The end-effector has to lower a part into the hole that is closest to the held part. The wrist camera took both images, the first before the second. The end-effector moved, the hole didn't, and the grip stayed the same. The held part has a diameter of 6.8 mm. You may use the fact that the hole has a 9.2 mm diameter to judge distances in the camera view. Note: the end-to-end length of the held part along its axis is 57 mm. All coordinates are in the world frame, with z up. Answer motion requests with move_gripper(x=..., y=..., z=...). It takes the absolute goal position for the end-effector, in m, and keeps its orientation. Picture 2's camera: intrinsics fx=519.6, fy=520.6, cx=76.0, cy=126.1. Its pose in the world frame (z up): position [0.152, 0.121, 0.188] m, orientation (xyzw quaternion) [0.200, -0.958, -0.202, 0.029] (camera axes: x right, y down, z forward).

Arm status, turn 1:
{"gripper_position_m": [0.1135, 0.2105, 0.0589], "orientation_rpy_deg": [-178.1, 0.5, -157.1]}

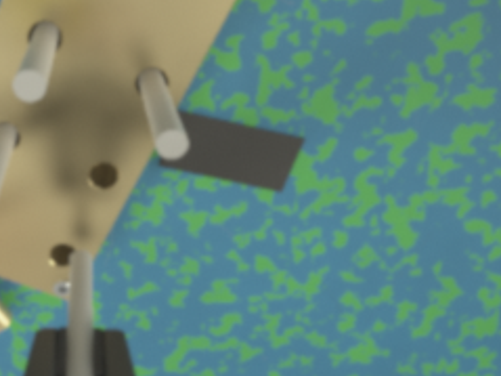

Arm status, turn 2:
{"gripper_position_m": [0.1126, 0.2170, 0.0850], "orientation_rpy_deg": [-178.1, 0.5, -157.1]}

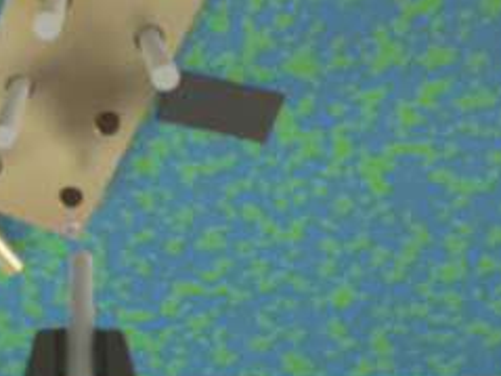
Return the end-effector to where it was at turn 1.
move_gripper(x=0.1135, y=0.2105, z=0.0589)

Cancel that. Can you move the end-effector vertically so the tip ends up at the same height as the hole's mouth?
move_gripper(x=0.1126, y=0.2170, z=0.0522)

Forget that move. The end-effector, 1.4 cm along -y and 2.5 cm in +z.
move_gripper(x=0.1126, y=0.2030, z=0.1100)
